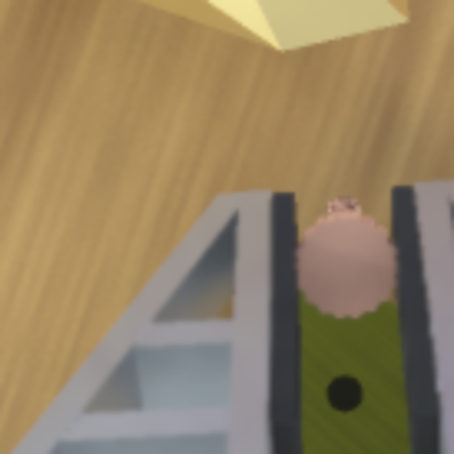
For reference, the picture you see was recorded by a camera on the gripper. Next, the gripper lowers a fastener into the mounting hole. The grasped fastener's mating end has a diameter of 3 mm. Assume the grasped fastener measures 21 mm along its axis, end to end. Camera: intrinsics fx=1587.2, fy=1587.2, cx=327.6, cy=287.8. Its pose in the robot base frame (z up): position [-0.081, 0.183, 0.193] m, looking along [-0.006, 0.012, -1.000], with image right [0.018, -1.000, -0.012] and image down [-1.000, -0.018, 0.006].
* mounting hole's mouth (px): (344, 393)
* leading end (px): (343, 213)
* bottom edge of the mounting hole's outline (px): (344, 412)
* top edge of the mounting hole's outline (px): (344, 375)
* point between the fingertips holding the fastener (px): (344, 219)
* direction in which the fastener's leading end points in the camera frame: [0.00, -0.22, 0.98]
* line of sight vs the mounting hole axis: 4°

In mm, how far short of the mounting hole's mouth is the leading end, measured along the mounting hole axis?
Unclear from nearly end-on: probably 38 to 57 mm. A look from the side would settle it.
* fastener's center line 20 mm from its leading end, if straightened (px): (342, 201)
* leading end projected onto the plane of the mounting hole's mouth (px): (344, 229)

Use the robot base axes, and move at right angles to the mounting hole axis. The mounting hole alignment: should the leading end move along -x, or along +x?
-x

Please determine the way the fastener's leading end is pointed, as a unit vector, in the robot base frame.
[0.21, 0.02, -0.98]

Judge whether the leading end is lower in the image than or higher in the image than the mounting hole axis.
higher

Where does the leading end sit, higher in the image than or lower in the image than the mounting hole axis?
higher

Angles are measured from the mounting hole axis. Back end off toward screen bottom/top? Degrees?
Toward screen bottom, 12°

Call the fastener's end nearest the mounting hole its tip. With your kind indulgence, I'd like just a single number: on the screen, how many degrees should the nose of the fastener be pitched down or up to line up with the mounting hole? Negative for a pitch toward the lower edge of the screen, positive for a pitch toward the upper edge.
-12°

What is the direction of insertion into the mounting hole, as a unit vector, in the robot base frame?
[0.00, 0.00, -1.00]
